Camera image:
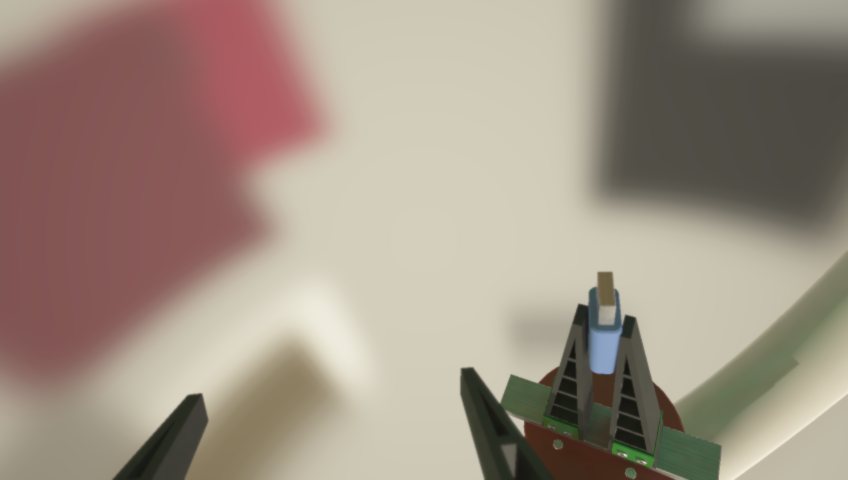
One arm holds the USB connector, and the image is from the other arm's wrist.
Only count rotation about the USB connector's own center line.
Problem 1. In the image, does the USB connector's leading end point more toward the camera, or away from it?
toward
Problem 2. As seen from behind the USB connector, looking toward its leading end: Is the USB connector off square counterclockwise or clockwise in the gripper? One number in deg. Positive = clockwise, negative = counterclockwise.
16
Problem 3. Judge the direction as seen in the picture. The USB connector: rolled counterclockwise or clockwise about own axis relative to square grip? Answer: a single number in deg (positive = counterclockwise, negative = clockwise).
16
